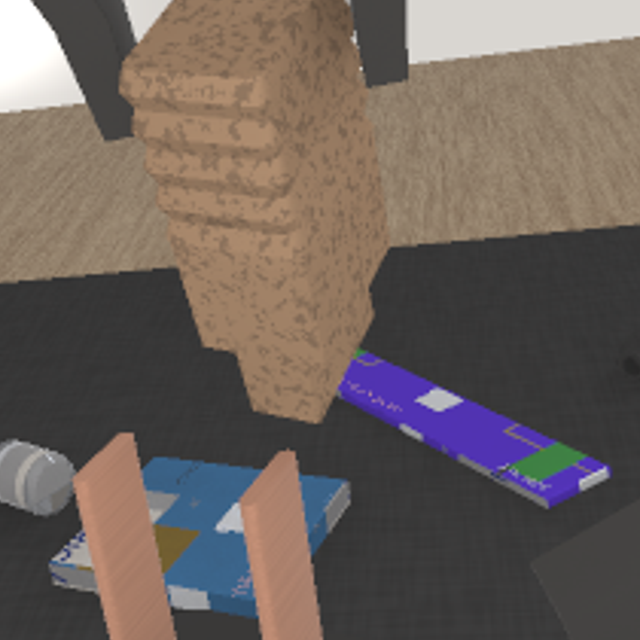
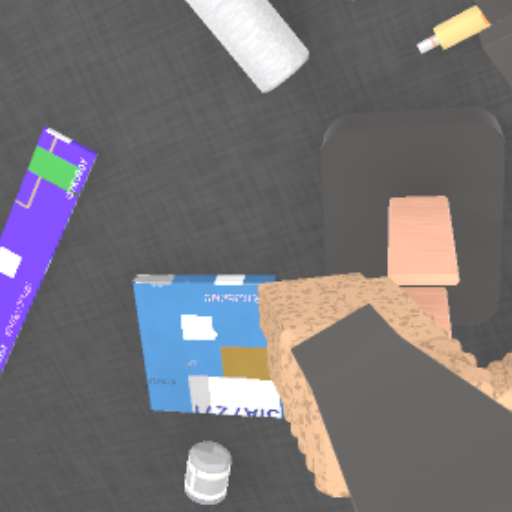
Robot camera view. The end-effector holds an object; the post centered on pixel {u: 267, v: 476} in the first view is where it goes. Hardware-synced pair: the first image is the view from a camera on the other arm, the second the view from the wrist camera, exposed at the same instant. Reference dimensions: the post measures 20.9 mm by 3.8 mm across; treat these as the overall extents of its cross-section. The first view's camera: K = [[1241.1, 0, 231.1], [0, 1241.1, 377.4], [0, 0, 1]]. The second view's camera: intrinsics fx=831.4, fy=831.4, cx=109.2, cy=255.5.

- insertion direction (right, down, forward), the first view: [0.15, 0.89, 0.43]
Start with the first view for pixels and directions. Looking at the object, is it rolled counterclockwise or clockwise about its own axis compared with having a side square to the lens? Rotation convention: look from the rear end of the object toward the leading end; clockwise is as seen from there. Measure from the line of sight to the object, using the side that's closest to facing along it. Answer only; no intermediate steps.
clockwise
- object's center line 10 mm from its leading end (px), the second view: (318, 312)
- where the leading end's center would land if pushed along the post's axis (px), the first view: (319, 396)
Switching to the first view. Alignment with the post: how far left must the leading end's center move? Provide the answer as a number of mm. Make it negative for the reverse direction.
+13
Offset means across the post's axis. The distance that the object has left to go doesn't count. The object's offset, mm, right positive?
13 mm
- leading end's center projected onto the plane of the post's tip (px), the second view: (312, 288)
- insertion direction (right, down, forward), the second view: [0.30, -0.43, 0.86]
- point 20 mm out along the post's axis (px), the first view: (253, 385)
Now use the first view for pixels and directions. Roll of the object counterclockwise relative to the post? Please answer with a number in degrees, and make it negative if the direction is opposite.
-2
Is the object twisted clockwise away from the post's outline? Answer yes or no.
Yes
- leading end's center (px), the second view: (310, 300)
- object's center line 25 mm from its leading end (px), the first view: (294, 275)
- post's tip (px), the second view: (423, 279)
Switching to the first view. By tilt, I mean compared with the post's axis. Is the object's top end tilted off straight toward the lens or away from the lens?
Toward the lens, 20 degrees.
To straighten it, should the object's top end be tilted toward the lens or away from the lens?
Away from the lens, 20 degrees.
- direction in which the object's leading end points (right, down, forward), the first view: [0.21, 0.68, 0.71]
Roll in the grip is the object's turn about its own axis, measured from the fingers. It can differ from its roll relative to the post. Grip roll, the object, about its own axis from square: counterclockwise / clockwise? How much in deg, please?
clockwise, 27 degrees
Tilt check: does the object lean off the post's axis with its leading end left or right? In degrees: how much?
right, 4 degrees
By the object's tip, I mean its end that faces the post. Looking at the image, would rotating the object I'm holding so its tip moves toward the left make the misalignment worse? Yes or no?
No
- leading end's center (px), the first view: (314, 361)
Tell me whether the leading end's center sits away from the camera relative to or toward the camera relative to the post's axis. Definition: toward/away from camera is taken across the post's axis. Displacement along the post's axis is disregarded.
away
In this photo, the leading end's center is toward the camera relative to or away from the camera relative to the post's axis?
away
